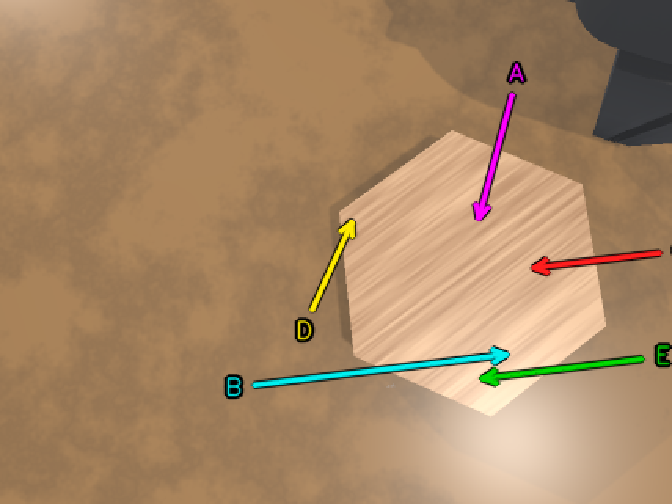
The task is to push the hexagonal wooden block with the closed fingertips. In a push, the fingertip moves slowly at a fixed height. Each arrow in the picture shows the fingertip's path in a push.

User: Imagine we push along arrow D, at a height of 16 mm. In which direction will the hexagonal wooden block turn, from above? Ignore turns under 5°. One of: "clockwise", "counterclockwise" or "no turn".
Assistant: clockwise
